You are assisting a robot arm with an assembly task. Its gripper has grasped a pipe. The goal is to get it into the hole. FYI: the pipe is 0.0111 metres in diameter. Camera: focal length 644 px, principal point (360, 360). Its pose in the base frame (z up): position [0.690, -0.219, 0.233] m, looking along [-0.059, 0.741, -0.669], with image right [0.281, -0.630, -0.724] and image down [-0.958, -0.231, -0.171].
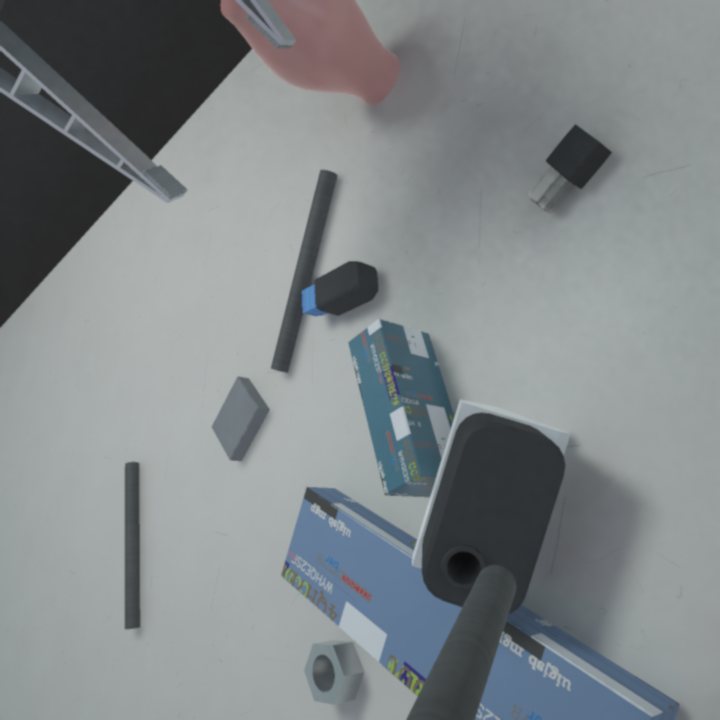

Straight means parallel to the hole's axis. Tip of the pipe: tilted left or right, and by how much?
Right by 14°
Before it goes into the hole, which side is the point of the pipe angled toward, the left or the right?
It's angled toward the right.
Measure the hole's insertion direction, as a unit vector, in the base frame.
[0.00, 0.68, -0.73]
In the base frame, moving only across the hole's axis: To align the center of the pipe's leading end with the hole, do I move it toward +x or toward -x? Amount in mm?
-x, 9.6 mm
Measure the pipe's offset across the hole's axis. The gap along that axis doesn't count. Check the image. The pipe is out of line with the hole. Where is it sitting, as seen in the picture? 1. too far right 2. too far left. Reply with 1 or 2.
1
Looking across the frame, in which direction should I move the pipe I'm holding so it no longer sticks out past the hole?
To the left.
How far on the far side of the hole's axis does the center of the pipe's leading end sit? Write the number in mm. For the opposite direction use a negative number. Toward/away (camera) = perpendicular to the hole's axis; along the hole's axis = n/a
-6.0
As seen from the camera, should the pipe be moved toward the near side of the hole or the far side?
far
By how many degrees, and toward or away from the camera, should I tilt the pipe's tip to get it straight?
4 degrees, toward the camera.
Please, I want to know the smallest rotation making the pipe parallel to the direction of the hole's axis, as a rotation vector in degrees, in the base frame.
[14, 2, 2]
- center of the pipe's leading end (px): (496, 584)
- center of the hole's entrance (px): (463, 567)
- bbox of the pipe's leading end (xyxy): [477, 565, 516, 603]
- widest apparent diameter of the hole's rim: 34 px
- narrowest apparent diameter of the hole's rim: 33 px
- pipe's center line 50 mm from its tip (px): (464, 663)
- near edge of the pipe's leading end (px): (492, 565)
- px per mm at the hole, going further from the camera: 2.9
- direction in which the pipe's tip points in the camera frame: [0.34, -0.01, 0.94]
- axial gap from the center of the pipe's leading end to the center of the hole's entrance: 34.5 mm
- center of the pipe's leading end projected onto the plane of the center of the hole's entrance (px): (485, 545)
